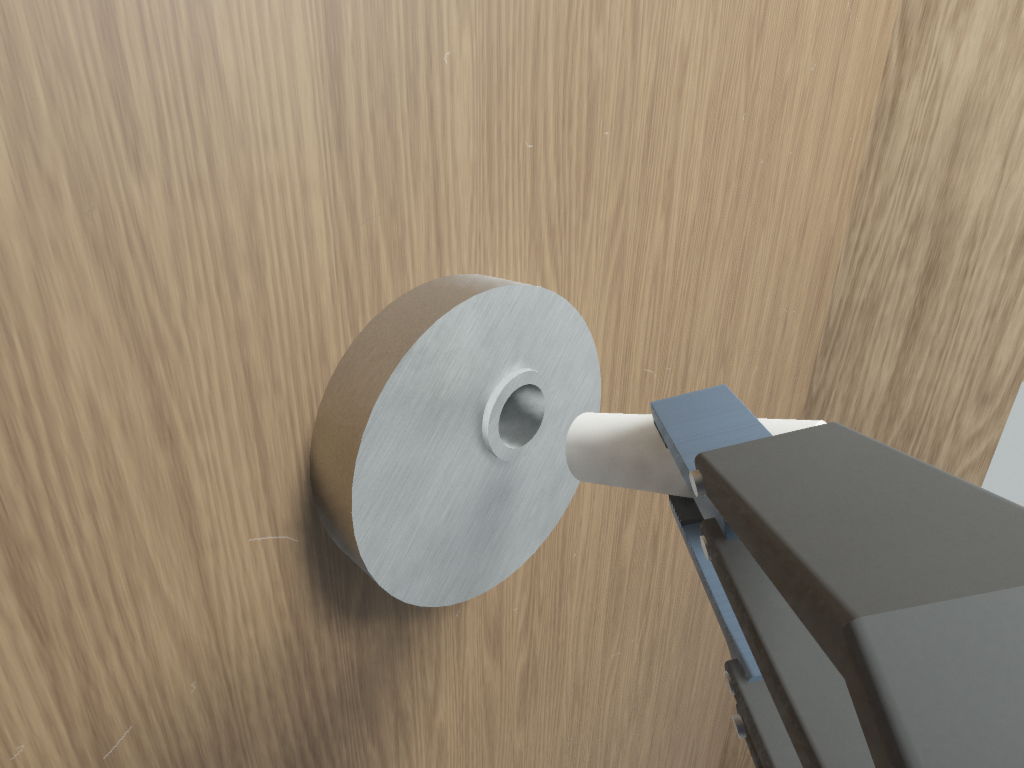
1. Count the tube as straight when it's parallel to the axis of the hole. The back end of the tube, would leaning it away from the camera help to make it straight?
Yes

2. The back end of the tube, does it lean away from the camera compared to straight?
No

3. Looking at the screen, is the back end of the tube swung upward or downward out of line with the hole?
upward

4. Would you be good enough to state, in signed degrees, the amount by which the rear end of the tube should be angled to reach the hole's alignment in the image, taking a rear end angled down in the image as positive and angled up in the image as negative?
+15°

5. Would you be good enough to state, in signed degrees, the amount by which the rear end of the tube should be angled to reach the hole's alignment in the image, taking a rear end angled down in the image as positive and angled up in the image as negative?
+15°

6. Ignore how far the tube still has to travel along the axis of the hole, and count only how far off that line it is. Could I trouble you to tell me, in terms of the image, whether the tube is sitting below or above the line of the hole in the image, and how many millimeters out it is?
Below, 0.9 mm

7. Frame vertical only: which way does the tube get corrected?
Toward the top
